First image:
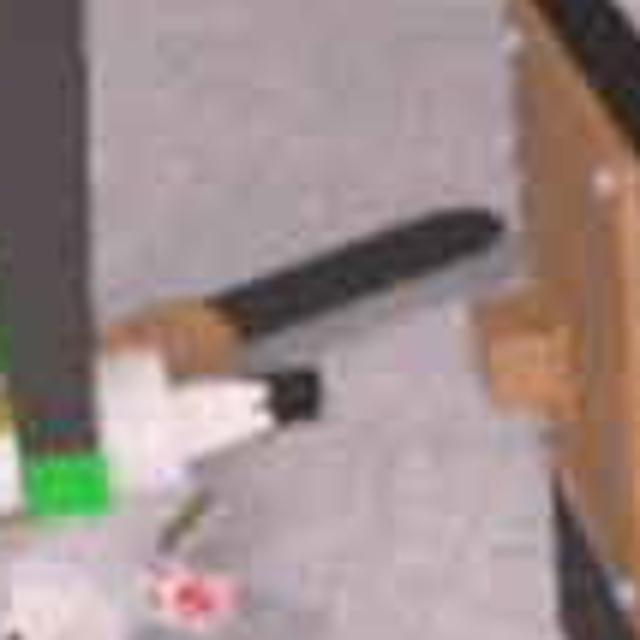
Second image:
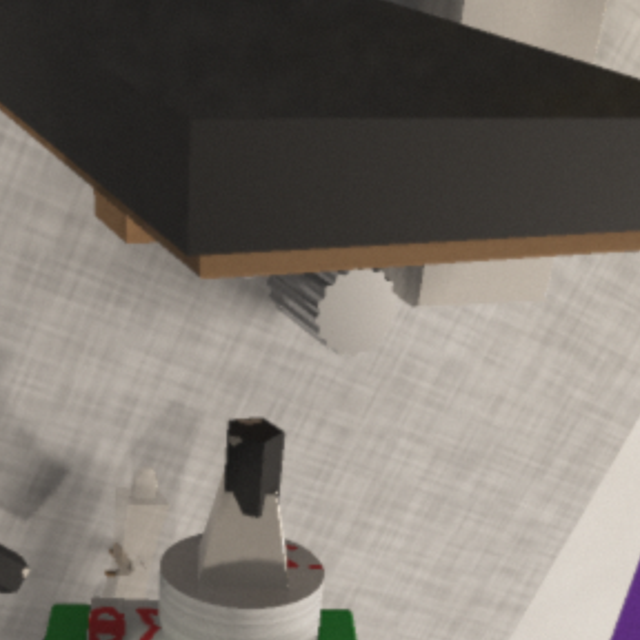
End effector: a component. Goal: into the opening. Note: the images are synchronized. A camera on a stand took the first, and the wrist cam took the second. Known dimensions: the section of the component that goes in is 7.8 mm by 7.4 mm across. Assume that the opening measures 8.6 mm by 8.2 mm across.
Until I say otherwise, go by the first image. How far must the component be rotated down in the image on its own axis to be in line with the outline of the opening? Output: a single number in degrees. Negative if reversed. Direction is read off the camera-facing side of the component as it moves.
+23

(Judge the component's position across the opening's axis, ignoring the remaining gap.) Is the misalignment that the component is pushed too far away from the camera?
No

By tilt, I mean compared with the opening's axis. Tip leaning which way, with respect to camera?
Toward the camera.

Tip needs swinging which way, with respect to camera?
Away from the camera.
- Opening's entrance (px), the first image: (481, 355)
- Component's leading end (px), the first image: (322, 389)
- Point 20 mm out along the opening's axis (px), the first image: (341, 376)
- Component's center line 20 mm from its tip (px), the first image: (179, 416)
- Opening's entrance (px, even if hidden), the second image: (160, 227)
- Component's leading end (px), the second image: (253, 429)
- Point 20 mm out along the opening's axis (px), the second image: (159, 386)
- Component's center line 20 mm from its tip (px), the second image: (243, 558)
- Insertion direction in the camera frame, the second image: [0.10, -0.84, -0.53]
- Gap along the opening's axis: 24.9 mm
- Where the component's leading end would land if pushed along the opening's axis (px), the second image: (263, 236)
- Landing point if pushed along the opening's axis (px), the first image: (500, 362)
